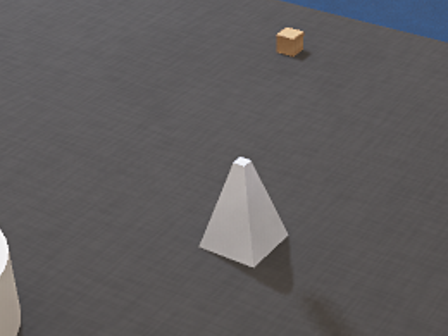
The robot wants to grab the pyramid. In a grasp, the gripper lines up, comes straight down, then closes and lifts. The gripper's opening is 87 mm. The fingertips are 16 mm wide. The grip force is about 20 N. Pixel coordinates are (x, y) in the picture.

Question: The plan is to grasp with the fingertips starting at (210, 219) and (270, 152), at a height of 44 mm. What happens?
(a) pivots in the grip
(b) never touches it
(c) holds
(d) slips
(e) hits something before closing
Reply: c
